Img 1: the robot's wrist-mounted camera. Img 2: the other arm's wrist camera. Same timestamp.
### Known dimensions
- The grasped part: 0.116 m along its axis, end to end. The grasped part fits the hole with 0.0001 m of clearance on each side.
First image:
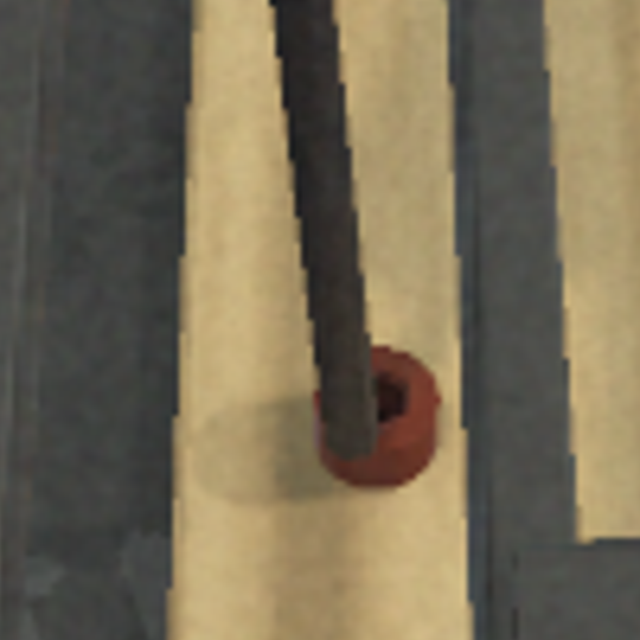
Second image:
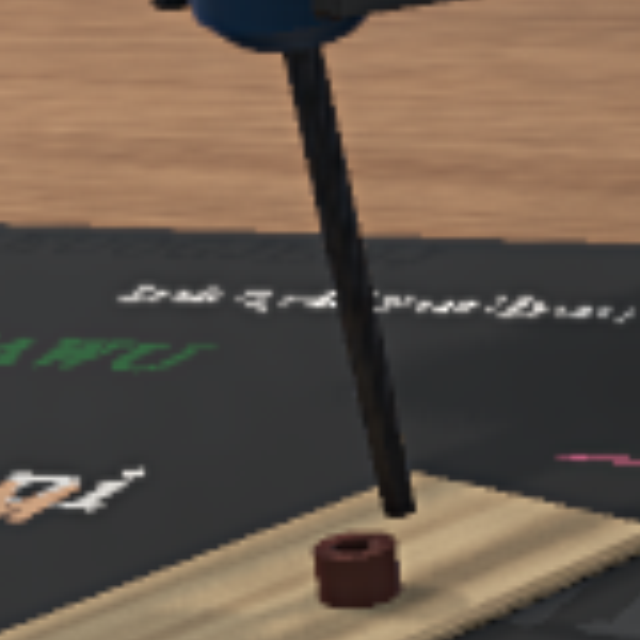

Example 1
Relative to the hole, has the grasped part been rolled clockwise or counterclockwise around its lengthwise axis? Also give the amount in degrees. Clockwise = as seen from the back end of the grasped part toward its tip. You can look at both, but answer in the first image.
Hard to tell from this view: probably between 37 deg clockwise and 3 deg clockwise. I'd look again from closer, or from another side.
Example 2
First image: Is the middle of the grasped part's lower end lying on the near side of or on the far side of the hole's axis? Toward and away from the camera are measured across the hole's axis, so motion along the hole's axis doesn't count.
Near side
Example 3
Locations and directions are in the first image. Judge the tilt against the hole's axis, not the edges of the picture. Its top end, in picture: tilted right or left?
left
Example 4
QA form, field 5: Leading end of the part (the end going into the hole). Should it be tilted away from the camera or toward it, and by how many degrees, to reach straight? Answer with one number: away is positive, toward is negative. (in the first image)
10°
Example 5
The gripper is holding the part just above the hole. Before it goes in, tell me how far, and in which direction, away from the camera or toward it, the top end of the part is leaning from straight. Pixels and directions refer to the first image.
10 degrees, away from the camera
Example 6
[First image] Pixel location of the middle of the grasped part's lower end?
[352, 443]
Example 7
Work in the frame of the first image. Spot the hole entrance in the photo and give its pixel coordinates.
[377, 397]
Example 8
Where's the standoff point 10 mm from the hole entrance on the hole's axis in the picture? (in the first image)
[380, 319]
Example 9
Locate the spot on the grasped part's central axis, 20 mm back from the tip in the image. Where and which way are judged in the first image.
[328, 235]
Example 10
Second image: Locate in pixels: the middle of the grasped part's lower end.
[400, 511]
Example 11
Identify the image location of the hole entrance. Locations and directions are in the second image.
[354, 545]
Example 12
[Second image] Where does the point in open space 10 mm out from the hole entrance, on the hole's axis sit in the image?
[342, 455]
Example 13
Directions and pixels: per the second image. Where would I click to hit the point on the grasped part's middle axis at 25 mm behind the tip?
[355, 299]
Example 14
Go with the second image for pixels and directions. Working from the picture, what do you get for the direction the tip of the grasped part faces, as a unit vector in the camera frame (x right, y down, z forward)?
[0.10, 0.83, 0.54]
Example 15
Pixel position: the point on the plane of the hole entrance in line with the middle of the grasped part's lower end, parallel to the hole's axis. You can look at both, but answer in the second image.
[402, 533]
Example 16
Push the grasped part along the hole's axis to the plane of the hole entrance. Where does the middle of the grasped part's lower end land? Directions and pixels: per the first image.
[352, 462]
